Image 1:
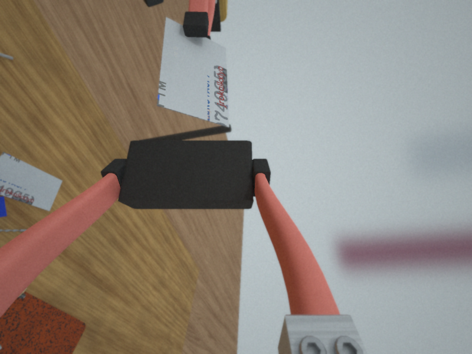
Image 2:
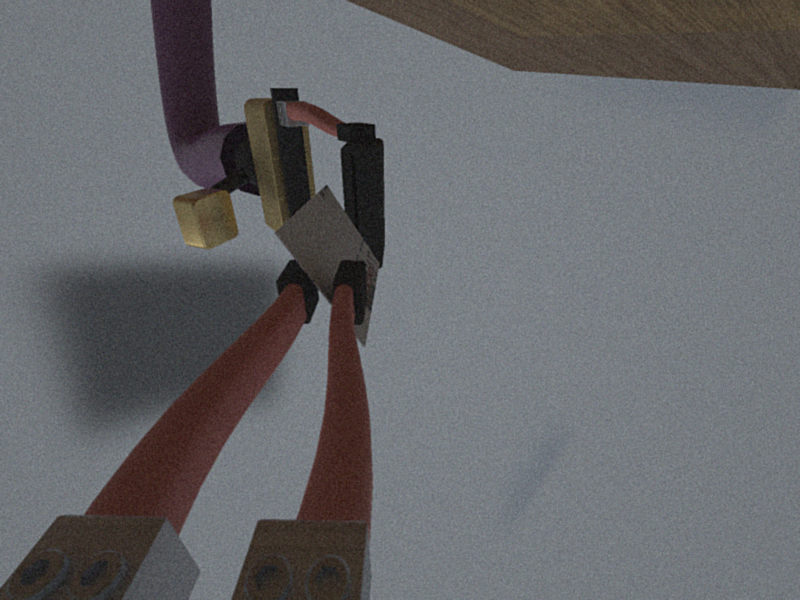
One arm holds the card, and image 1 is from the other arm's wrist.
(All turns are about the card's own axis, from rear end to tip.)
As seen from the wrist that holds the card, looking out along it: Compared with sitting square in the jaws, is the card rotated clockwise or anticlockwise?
Anticlockwise
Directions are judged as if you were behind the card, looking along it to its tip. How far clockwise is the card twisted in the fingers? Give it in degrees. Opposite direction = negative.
-31
